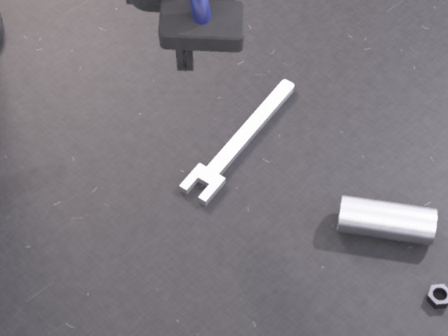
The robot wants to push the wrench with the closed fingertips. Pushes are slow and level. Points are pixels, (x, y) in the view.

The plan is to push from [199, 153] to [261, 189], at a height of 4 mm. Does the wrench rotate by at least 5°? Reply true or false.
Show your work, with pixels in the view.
In the view, it goes mostly right.
The center of mass is at [238, 142].
The push's line passes below the center of mass.
Pushing right, below the center of mass, turns it counterclockwise.
Answer: true
